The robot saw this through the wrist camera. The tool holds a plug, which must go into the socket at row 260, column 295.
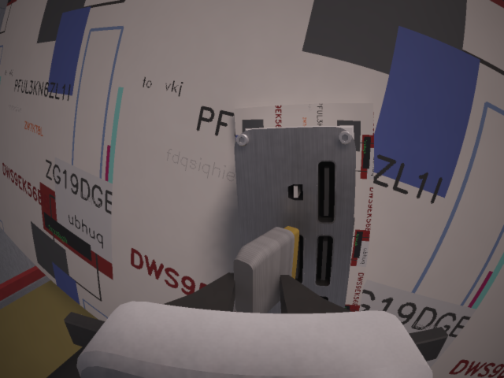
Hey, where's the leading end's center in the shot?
(291, 254)

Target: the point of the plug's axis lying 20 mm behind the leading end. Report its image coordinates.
(269, 271)

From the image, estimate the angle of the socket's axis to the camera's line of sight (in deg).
30

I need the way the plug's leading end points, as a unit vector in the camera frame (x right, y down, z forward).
[0.62, -0.22, 0.75]

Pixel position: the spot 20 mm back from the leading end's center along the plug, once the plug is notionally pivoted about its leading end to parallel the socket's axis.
(283, 273)

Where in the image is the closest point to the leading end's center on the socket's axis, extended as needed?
(292, 270)

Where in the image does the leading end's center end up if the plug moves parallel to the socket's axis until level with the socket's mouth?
(294, 245)

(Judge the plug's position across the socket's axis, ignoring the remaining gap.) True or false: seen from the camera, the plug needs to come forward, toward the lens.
False

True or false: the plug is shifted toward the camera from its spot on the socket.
True

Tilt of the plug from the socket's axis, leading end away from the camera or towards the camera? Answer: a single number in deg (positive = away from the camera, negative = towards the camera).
-7

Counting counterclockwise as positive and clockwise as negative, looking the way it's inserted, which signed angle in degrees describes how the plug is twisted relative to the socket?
-5°

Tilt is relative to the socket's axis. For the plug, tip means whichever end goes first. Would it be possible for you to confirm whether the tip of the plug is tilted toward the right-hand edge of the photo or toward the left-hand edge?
It is tilted toward the right-hand edge.
